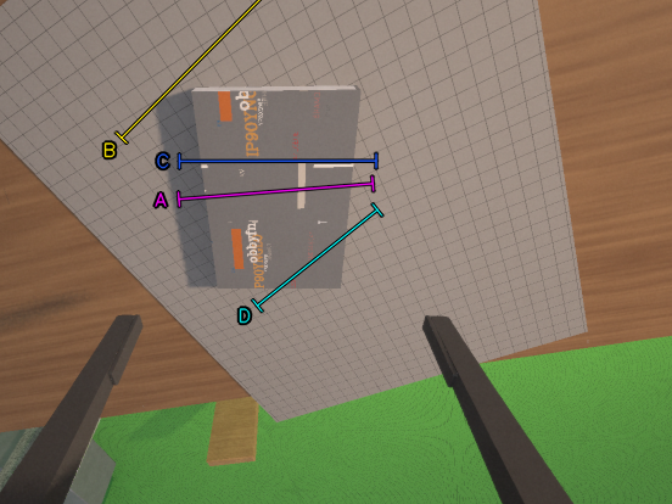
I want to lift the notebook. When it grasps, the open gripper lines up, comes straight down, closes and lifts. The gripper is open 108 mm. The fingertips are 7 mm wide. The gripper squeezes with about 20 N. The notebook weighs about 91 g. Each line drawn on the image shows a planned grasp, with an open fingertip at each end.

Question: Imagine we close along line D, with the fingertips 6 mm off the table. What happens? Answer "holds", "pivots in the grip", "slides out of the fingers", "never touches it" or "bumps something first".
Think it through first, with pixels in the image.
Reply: Open fingertips: (257, 305) and (377, 209)
Way in: clear.
The fingers overlap it by 5 mm from their tips.
They meet a corner or a slope.
That's too steep for friction to hold.
Answer: slides out of the fingers
